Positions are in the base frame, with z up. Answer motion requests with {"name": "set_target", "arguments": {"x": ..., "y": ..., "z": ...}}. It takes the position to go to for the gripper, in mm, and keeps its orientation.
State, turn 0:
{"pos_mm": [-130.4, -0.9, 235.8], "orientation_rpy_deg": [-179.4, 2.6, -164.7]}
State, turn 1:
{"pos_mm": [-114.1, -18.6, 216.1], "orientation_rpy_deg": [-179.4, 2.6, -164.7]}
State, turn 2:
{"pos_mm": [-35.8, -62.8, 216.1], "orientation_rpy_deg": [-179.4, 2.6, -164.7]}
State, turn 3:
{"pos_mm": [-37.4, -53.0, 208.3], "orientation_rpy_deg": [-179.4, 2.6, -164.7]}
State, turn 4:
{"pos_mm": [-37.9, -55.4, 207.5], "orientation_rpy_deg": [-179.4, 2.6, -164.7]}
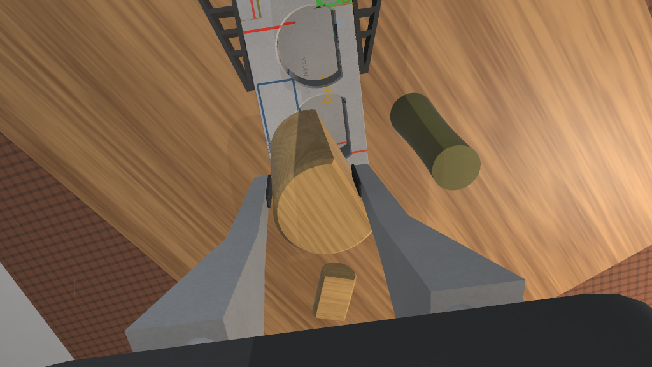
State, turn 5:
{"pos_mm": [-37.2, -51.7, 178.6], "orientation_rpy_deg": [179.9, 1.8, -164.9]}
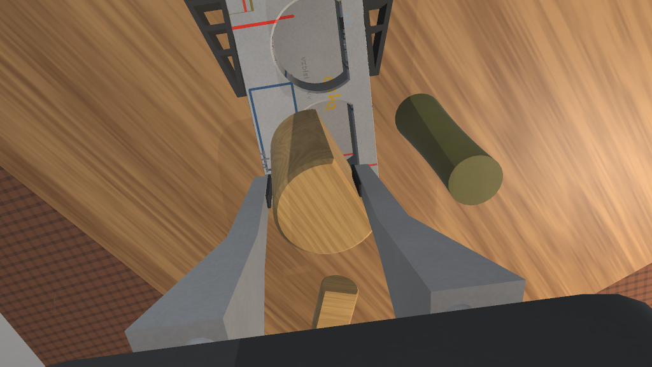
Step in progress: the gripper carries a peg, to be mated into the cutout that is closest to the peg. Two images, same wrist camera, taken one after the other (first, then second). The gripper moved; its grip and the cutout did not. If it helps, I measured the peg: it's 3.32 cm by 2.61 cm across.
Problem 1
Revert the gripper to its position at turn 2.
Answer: {"name": "set_target", "arguments": {"x": -35.8, "y": -62.8, "z": 216.1}}
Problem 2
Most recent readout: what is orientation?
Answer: [179.9, 1.8, -164.9]
